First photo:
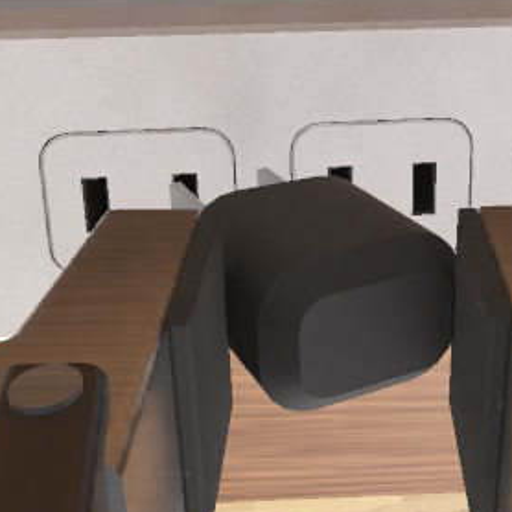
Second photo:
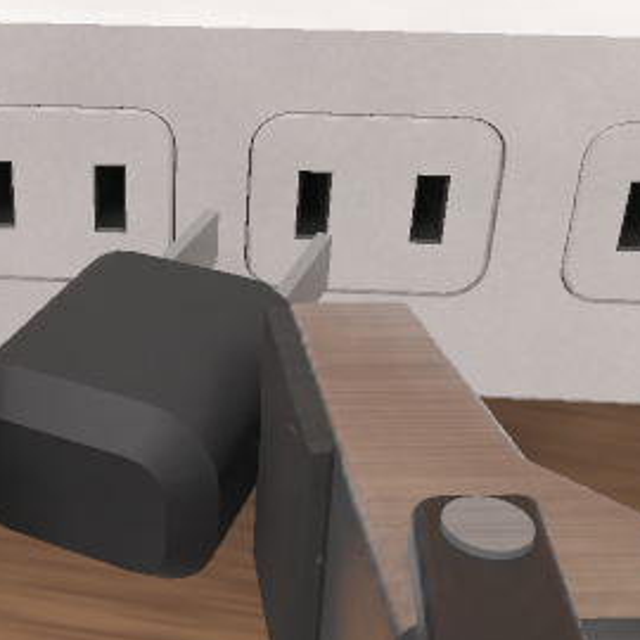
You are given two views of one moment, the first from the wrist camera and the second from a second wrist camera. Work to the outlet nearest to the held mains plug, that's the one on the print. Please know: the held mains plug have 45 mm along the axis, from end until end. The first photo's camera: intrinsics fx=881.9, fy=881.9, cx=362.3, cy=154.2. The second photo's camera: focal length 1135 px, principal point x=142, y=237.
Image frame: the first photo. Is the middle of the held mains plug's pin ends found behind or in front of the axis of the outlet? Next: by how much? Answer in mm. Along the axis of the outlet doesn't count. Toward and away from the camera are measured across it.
in front, 5.0 mm

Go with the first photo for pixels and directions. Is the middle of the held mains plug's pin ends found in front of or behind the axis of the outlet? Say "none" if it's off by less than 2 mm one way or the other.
in front

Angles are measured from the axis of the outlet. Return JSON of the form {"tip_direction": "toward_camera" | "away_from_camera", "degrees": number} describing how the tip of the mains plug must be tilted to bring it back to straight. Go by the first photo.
{"tip_direction": "toward_camera", "degrees": 5.1}

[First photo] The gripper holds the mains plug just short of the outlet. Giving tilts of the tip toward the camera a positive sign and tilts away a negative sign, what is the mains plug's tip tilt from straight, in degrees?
-5.1°

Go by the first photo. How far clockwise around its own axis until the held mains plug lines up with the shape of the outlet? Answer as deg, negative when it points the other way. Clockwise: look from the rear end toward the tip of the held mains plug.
0.0
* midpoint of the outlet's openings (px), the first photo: x=141, y=202
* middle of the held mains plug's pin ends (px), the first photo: x=219, y=195
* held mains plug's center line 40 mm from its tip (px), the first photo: x=354, y=312
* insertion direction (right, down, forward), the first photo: [-0.13, -0.30, 0.95]
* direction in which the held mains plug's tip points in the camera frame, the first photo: [-0.48, -0.26, 0.84]
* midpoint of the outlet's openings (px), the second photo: x=371, y=208
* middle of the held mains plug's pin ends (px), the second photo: x=267, y=246
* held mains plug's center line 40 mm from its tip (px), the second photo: x=94, y=457
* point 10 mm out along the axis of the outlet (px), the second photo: x=380, y=250
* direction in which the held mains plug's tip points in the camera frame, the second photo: [0.43, -0.42, 0.80]
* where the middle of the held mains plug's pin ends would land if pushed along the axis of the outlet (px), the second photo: x=266, y=223
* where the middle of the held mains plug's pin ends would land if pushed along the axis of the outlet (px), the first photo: x=220, y=183
